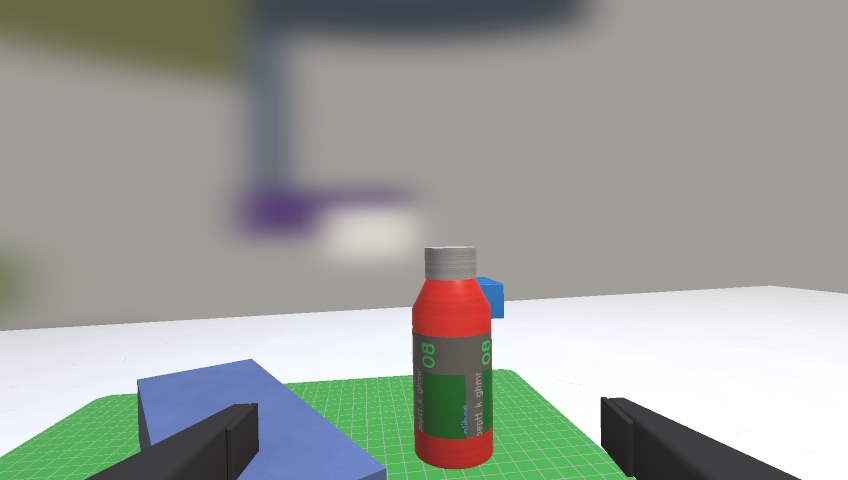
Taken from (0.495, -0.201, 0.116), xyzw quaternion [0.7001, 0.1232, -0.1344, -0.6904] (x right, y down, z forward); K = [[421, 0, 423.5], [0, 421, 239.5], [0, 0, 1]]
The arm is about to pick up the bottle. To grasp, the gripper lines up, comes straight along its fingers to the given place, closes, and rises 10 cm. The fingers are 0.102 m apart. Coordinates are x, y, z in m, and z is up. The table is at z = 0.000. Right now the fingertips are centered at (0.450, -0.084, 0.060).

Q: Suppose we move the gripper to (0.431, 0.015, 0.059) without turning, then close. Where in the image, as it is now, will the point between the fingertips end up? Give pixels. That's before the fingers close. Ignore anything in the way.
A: (459, 340)

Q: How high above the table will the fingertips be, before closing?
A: 0.059 m

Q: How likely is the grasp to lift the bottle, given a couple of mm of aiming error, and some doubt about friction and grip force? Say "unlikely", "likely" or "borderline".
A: likely

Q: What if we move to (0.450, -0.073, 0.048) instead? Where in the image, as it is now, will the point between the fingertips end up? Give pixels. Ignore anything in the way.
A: (442, 443)

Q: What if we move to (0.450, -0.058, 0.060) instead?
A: (454, 392)

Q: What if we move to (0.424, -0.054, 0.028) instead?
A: (393, 461)
